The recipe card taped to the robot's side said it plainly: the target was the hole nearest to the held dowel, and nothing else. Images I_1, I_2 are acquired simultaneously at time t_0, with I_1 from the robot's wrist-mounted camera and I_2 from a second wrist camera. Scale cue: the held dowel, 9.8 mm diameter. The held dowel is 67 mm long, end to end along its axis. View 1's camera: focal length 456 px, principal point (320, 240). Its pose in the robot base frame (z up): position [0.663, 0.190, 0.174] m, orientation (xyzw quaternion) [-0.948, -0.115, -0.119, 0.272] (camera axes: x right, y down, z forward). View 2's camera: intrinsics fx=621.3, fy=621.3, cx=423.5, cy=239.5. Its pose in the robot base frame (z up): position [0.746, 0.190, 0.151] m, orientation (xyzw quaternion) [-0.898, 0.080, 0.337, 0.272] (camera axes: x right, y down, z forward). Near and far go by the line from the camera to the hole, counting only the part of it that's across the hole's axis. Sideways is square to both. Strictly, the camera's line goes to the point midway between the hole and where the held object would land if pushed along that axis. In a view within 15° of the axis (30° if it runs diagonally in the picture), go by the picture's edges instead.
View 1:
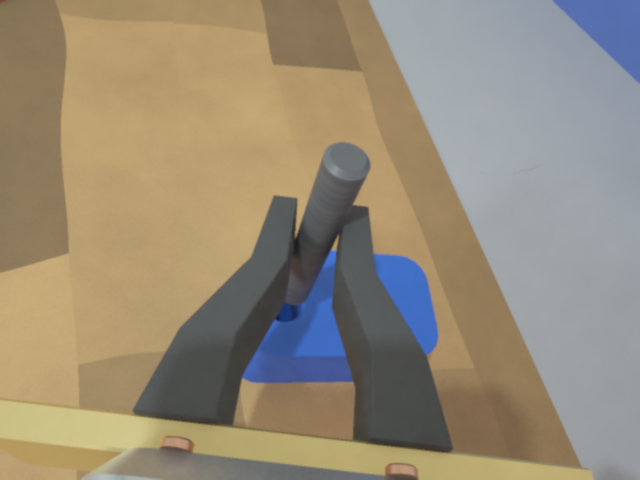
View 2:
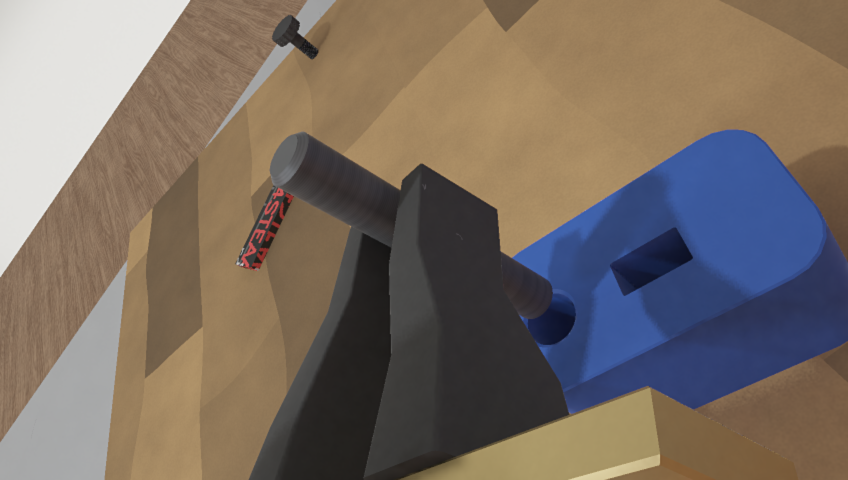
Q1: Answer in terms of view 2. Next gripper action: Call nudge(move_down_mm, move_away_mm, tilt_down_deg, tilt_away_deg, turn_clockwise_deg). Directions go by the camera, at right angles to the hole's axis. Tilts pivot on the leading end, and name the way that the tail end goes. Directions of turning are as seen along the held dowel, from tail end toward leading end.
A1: nudge(1.8, -0.1, -4, -3, 0)
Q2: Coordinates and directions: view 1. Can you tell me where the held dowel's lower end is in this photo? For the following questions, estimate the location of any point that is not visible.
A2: (293, 292)
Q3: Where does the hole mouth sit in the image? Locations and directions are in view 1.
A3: (284, 303)
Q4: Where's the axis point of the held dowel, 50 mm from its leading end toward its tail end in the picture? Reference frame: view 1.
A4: (329, 204)
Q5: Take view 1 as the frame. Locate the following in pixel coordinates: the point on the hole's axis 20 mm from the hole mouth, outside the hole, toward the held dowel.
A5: (299, 277)
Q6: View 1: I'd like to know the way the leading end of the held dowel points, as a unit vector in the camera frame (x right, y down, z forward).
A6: [-0.21, 0.50, 0.84]
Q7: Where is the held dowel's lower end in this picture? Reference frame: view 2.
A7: (537, 299)
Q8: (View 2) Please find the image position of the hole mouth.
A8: (549, 317)
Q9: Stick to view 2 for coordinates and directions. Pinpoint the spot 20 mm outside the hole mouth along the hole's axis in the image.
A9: (498, 283)
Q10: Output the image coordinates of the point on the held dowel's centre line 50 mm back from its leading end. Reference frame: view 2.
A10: (363, 200)
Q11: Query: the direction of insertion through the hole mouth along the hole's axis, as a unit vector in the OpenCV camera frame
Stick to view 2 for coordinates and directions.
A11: [0.65, 0.43, 0.63]
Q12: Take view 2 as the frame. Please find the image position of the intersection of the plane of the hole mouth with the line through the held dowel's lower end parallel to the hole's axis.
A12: (553, 310)
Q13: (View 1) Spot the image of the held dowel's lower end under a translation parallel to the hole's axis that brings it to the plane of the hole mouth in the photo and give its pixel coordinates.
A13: (288, 300)
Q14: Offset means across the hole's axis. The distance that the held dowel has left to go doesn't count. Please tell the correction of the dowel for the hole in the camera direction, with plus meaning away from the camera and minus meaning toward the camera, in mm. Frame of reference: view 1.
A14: -2 mm
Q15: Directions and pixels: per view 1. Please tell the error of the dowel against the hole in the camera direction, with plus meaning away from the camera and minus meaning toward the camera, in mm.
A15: +2 mm
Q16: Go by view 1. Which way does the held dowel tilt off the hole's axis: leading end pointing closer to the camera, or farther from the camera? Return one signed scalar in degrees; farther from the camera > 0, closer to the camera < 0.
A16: 2
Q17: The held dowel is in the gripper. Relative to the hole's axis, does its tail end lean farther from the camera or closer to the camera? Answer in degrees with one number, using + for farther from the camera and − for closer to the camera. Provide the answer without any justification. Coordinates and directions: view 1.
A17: -2
